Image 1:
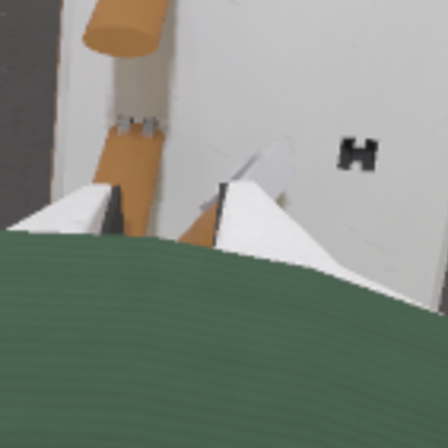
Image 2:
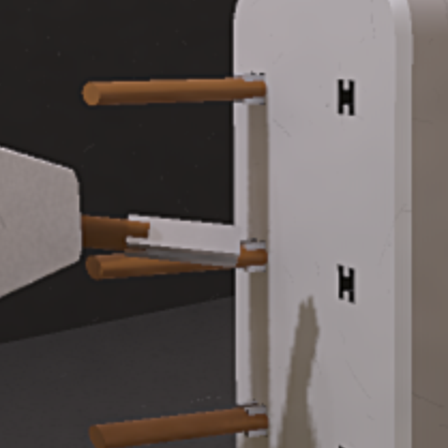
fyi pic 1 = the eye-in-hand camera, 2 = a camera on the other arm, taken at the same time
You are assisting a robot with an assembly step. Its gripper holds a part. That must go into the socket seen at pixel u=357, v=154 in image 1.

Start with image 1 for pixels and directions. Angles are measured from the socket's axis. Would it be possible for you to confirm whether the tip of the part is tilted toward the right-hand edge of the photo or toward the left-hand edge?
It is tilted toward the right-hand edge.

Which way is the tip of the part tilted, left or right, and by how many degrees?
Right, 17 degrees

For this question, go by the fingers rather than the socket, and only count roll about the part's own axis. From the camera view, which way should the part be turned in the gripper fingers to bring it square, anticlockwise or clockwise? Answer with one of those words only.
clockwise

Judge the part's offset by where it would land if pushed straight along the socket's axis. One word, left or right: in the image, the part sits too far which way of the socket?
left

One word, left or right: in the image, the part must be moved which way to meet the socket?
right

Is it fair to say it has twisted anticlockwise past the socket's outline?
Yes

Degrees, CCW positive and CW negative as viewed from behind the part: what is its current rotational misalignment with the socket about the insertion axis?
34°

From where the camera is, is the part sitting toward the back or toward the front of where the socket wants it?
front

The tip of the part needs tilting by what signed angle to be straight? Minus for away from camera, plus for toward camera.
+10°
